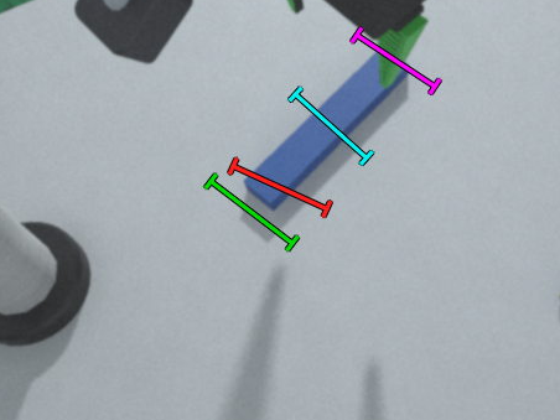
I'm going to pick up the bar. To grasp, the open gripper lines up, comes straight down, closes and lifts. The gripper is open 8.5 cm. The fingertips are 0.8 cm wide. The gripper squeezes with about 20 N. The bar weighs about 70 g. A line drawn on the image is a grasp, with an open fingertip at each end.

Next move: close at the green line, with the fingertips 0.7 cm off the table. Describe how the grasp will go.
The fingers miss it, and close on air.
